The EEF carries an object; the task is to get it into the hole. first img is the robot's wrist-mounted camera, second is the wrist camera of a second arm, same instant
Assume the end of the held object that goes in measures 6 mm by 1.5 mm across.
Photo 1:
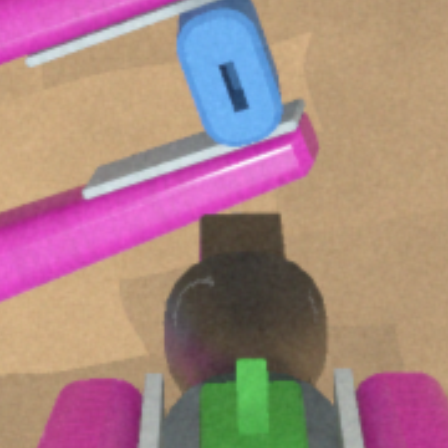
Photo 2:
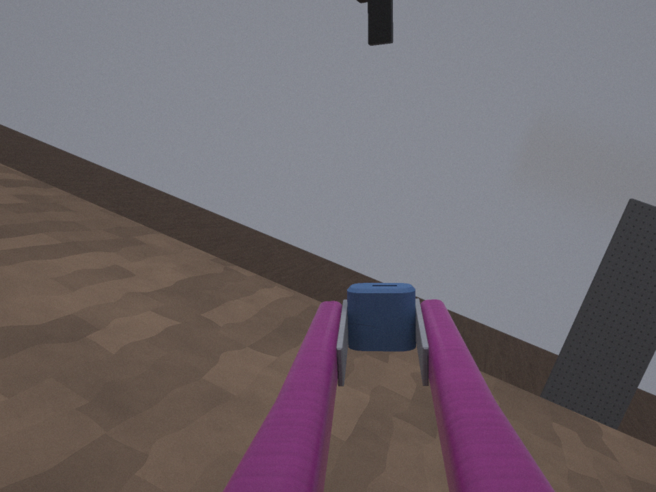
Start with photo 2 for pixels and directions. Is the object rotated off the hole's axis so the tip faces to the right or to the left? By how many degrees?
1 degree left
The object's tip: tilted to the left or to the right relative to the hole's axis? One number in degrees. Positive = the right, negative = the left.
-1
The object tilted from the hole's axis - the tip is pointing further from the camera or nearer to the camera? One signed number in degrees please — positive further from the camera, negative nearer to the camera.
0
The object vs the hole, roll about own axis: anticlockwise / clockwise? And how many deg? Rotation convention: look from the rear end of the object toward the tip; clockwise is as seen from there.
17 degrees clockwise
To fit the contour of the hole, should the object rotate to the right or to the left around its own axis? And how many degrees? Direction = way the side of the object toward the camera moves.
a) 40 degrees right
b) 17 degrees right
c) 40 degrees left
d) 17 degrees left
b
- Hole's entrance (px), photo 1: x=233, y=86
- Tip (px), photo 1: x=239, y=242
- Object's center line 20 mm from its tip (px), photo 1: x=244, y=316
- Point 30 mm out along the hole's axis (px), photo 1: x=236, y=153
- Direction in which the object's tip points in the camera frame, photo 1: [0.07, -0.28, 0.96]
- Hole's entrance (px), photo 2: x=384, y=285
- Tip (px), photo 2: x=380, y=44
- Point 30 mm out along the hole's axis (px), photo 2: x=382, y=169
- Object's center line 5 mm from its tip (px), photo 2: x=380, y=23
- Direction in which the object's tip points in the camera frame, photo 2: [0.02, 0.99, 0.11]
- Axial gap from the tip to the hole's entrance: 61 mm
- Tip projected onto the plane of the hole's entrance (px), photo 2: x=384, y=285
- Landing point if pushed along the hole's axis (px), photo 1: x=233, y=87
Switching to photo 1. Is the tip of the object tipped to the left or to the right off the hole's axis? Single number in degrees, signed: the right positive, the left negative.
0
